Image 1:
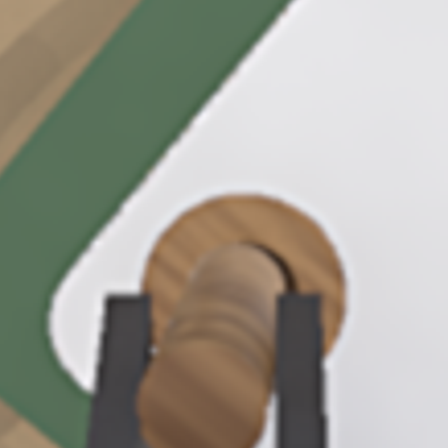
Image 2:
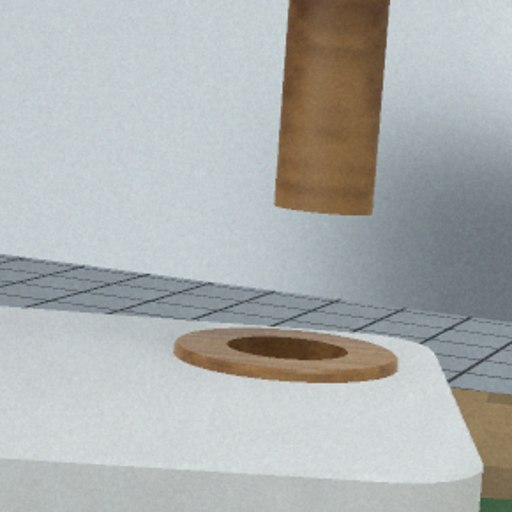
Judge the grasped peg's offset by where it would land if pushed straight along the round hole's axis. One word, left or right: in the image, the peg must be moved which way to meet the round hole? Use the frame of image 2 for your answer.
left

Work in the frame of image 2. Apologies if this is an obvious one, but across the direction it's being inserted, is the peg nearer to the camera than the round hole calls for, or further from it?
nearer

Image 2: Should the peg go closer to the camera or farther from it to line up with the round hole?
Farther

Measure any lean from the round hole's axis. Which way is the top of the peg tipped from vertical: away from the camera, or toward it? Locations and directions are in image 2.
away

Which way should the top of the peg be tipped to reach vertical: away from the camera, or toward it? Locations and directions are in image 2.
toward

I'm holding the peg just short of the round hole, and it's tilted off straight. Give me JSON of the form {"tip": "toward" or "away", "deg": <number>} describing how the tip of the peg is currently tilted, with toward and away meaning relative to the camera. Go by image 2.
{"tip": "toward", "deg": 2}
